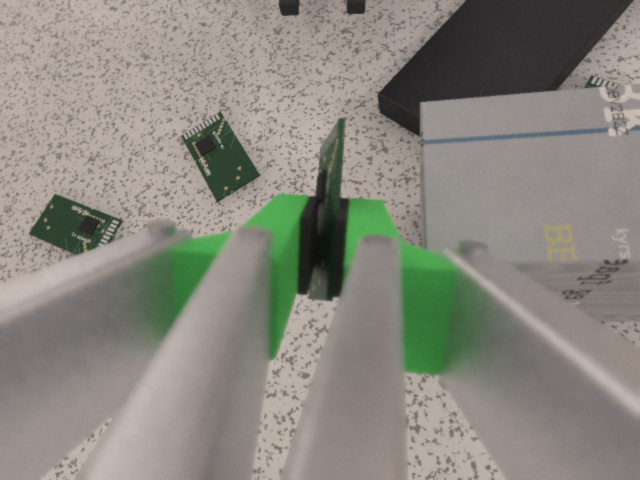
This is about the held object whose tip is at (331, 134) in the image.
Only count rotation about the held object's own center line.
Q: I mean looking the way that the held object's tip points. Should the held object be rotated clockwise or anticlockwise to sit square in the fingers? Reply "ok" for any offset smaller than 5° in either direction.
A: Anticlockwise
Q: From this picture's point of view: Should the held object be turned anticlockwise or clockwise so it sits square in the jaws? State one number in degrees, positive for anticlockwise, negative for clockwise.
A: 14.6
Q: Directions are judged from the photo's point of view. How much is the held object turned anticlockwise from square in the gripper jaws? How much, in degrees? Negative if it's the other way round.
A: -14.6
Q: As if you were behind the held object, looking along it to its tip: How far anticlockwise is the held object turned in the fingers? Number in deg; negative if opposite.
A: -14.6
